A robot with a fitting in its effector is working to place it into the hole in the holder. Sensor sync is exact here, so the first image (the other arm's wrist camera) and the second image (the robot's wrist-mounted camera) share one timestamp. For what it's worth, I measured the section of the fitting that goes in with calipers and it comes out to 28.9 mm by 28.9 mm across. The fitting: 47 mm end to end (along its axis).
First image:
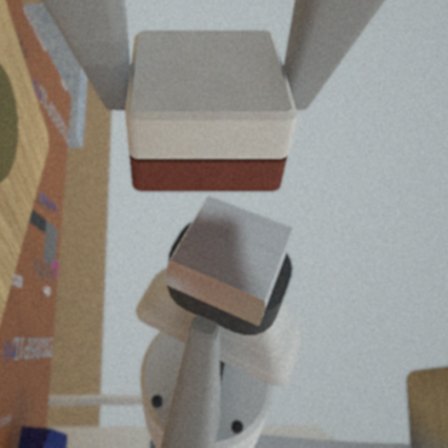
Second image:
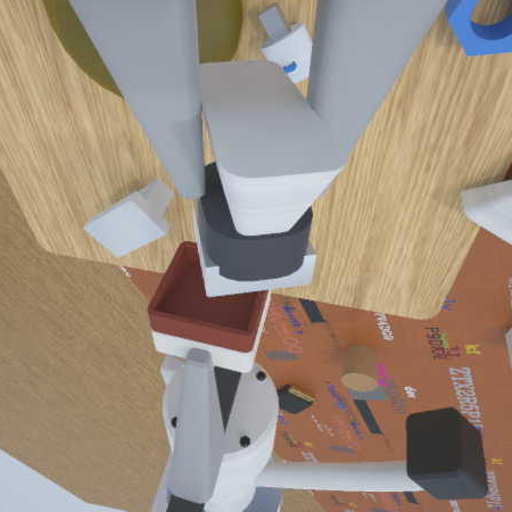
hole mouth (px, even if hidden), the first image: [203, 141]
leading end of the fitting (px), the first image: [234, 243]
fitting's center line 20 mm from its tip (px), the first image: [226, 281]
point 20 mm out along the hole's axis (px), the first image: [201, 190]
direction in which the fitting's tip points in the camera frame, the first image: [0.04, -0.73, -0.68]
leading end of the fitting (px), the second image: [248, 256]
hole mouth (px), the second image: [213, 283]
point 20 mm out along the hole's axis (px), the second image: [211, 243]
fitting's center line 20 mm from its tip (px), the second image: [251, 202]
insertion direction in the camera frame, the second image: [0.02, 0.73, 0.68]
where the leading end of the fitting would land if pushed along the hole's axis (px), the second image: [246, 312]
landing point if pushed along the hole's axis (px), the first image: [242, 179]
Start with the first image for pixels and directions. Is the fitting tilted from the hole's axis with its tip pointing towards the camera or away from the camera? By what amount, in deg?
1° away
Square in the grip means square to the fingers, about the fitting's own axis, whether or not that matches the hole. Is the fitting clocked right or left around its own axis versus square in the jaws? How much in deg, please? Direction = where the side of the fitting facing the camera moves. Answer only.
9° left
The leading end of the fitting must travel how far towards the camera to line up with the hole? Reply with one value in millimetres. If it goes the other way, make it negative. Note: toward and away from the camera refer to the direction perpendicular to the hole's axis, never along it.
-13
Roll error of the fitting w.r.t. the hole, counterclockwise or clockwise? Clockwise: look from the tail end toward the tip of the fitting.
counterclockwise
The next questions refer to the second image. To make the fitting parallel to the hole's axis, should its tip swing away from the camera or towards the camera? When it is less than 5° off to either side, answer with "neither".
neither
